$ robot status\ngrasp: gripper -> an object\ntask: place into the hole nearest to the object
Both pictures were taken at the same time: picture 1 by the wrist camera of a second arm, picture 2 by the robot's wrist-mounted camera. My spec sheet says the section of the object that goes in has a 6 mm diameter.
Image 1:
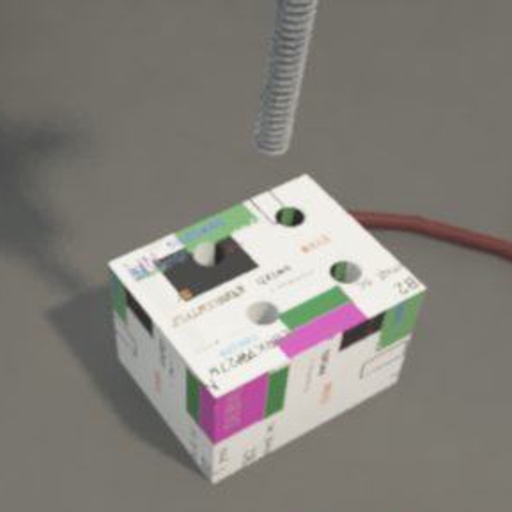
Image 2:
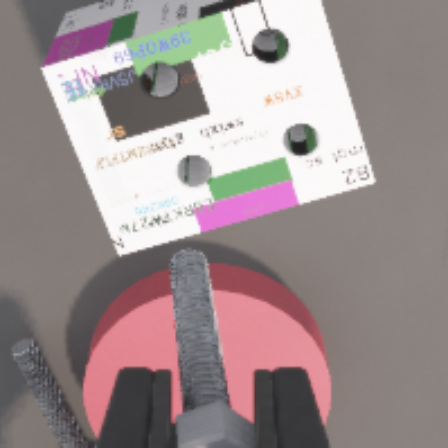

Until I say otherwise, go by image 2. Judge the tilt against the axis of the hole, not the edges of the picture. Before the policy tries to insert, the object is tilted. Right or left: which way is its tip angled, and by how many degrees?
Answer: Left, 5.1 degrees

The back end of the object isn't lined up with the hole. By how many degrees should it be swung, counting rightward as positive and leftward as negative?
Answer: -5.1°

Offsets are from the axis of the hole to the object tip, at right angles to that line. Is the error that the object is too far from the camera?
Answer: No
